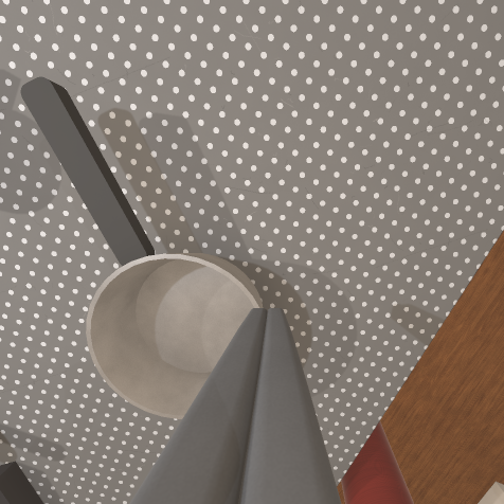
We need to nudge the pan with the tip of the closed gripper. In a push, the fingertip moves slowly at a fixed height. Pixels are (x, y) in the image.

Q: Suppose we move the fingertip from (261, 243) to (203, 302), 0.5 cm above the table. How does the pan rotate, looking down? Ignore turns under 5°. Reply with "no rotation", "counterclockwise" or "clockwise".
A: no rotation
